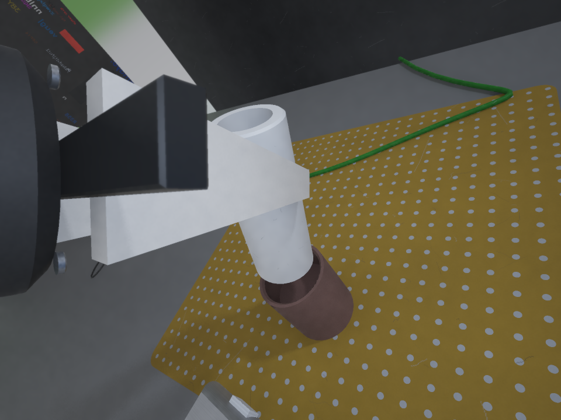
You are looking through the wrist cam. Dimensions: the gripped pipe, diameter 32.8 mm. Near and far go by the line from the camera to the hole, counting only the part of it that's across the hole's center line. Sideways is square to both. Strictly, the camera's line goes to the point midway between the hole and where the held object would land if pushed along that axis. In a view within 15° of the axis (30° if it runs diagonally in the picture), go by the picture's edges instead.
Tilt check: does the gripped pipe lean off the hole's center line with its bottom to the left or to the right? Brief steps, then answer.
Bottom at (284, 259)
50 mm back along its center line: (263, 187)
If it were straight, that would be at (231, 201)
The difference has a component of 33.2 px to the right
At about 2.16 px/mm, that's 33.2 / 2.16 = 15.4 mm
Its top leans asin(15.4 / 50) = 18° that way, so its bottom points to the left
Answer: left

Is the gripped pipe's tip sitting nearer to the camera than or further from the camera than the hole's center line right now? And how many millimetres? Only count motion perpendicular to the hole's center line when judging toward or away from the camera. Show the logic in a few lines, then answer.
Bottom at (284, 259), hole at (290, 273)
Gap along the axis ≈ 9.7 mm
Pushed straight in, it lands at (292, 269)
Its miss has a component of 1.4 px further from the camera
Scale that way ≈ 1.25 px/mm
Offset = 1.4 / 1.25 = 1.1 mm
Answer: 1.1 mm further

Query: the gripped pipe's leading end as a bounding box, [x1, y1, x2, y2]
[256, 239, 313, 283]

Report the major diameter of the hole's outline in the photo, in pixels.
63

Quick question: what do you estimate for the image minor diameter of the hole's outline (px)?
46

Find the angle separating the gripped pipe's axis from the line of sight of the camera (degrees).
43

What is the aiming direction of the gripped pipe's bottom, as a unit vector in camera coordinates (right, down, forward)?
[0.20, 0.77, 0.60]

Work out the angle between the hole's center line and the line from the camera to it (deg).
44
